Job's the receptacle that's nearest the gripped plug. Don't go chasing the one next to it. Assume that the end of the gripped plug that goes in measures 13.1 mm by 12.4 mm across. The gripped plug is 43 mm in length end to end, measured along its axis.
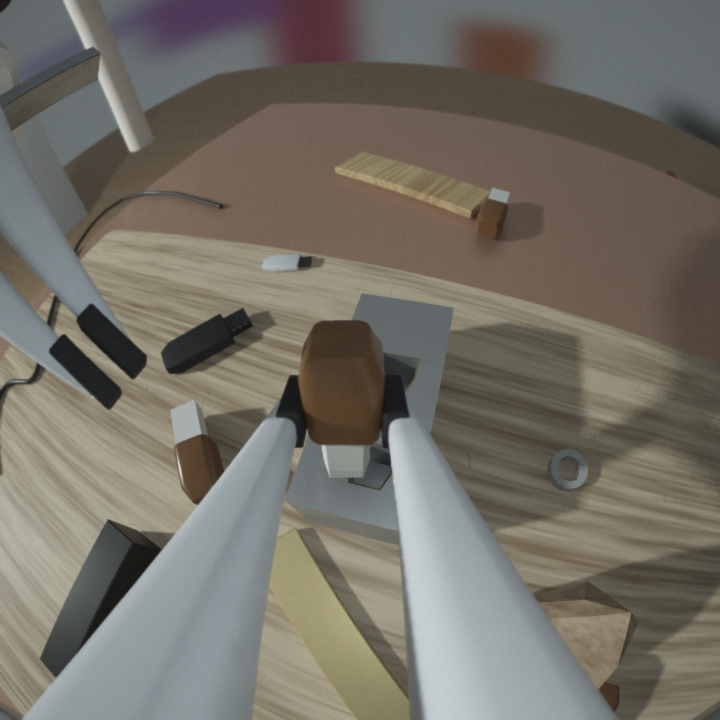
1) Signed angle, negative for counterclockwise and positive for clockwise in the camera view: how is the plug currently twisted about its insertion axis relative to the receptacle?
-16.2°

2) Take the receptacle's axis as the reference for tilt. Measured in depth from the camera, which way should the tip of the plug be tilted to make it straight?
Away from the camera

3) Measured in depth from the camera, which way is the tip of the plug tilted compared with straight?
Toward the camera

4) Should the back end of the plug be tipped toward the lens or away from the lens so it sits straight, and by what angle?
Toward the lens, 9.3°

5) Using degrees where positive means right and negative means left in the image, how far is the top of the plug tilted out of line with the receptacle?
6.9°

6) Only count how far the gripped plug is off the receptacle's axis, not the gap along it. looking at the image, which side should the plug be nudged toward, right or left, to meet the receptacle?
right

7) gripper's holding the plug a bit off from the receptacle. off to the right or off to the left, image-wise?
to the left

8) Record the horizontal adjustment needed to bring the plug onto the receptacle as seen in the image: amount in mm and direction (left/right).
6.0 mm right
